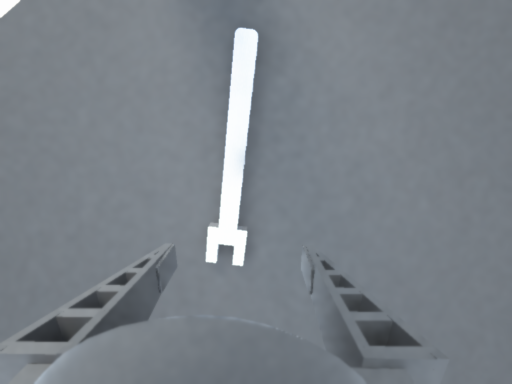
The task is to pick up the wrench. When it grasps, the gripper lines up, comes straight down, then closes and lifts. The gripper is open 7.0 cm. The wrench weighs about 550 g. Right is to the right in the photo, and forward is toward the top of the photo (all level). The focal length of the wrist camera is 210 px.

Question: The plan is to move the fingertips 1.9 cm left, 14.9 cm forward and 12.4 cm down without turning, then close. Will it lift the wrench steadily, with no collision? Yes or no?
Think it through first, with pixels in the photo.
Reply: Open fingertips: (188, 36) and (264, 36)
Their height above the table: 0.8 cm
Way in: clear.
The fingers overlap it by 0.4 cm from their tips.
Width at the pads: 2.0 cm
Once gripped, the pads press on it head-on.
Weight: about 550 g
Center of mass: (233, 174), 13.0 cm horizontally from the middle of where it's gripped
That's more twist than the pads can resist.
Answer: No

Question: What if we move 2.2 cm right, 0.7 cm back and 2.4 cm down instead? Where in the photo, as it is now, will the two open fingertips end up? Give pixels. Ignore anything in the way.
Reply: (223, 243) and (326, 244)

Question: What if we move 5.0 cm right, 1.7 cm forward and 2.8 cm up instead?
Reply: (267, 259) and (441, 261)

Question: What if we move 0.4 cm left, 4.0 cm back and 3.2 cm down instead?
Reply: (192, 276) and (284, 277)

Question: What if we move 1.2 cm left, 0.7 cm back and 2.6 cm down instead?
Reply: (173, 242) and (275, 243)

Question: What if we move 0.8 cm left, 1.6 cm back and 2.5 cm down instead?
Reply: (180, 254) and (281, 255)

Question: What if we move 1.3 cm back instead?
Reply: (178, 274) and (300, 275)

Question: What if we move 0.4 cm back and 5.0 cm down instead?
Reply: (200, 223) and (288, 224)

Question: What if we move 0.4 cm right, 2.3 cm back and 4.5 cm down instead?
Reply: (205, 247) and (293, 248)
